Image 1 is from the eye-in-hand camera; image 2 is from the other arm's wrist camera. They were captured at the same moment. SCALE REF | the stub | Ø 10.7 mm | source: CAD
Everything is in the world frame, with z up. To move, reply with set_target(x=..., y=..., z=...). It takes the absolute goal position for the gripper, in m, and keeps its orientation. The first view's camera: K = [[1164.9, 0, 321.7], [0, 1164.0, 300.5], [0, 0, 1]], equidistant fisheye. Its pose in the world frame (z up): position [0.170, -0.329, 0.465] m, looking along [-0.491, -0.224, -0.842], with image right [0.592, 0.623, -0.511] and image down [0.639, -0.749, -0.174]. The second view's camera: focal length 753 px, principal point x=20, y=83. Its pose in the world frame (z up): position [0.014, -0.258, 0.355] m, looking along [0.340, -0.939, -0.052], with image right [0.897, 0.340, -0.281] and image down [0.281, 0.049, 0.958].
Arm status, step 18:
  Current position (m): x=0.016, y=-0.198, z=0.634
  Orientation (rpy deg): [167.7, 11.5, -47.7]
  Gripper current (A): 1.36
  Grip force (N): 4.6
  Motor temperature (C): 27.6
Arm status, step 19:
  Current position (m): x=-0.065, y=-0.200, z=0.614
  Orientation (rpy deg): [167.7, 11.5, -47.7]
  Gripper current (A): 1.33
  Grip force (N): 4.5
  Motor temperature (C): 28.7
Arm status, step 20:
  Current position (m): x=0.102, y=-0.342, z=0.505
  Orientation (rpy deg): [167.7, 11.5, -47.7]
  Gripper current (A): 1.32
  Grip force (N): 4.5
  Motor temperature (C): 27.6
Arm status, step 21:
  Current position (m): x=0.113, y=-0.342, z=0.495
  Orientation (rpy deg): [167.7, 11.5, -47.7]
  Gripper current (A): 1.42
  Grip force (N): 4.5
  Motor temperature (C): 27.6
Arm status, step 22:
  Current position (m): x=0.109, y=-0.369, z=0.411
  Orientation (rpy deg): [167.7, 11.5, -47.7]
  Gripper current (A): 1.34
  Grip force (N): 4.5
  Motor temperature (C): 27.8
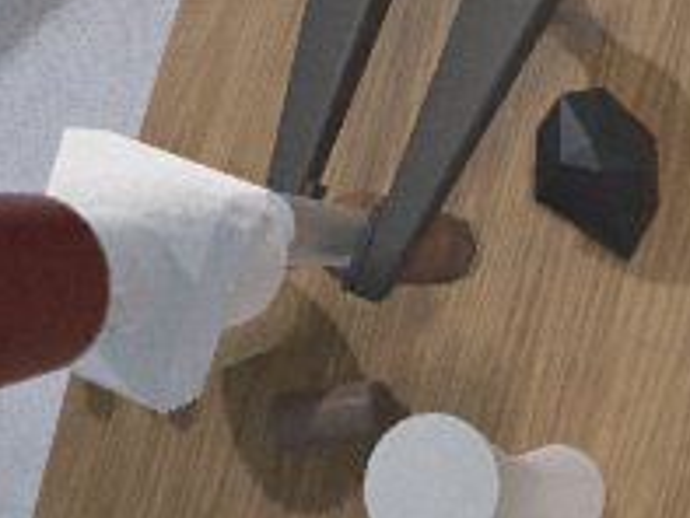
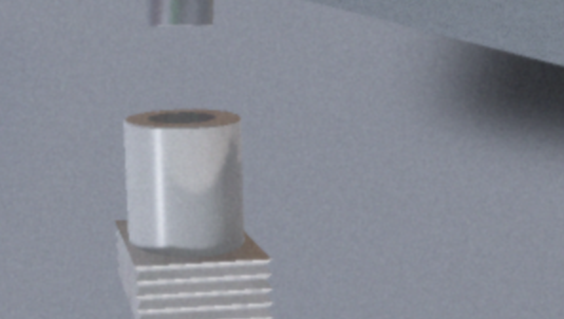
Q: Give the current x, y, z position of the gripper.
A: x=0.109, y=-0.369, z=0.411
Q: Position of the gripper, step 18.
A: x=0.016, y=-0.198, z=0.634
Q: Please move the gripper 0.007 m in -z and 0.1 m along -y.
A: set_target(x=0.109, y=-0.469, z=0.404)
